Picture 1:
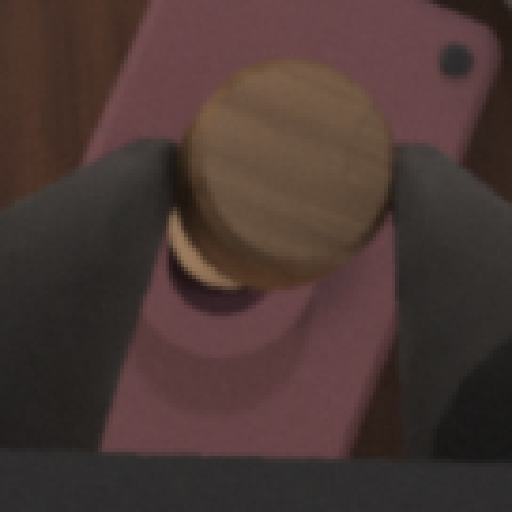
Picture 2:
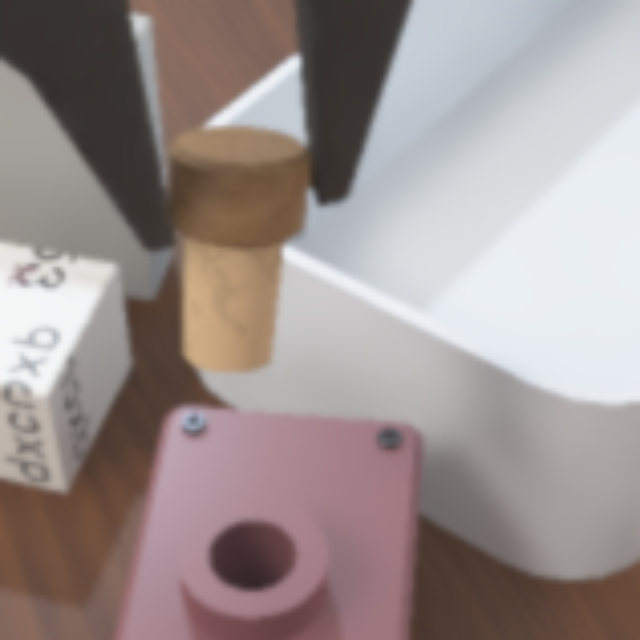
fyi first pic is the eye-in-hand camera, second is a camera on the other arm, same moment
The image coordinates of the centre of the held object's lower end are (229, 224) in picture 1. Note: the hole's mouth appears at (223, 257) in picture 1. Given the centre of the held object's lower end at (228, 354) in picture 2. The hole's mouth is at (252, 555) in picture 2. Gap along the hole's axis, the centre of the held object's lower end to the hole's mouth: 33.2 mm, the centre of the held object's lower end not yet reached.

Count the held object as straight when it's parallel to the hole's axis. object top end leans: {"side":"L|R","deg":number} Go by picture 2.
{"side":"R","deg":6.0}
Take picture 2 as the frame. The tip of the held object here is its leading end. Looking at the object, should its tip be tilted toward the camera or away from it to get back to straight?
away
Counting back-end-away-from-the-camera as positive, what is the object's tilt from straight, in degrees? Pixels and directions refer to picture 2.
20.3 degrees
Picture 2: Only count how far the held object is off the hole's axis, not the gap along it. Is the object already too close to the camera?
No
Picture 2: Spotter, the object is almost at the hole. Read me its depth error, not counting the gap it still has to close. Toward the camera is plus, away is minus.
-8 mm
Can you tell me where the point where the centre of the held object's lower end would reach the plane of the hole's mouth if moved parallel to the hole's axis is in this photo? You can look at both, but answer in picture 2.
(237, 511)
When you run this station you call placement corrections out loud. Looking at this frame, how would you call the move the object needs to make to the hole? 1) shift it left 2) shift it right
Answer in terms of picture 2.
2
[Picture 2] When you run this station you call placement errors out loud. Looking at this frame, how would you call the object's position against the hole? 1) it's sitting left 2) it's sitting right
1
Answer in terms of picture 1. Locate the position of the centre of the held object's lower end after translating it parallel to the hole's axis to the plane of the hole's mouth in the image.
(223, 181)
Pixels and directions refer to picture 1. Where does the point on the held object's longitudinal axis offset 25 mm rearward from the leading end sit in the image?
(289, 168)
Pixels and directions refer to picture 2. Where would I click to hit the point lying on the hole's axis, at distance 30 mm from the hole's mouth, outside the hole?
(246, 416)
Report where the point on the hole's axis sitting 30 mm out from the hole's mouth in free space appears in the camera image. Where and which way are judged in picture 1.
(228, 310)
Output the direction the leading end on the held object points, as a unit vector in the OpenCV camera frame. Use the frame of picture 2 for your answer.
[-0.04, 0.85, 0.52]
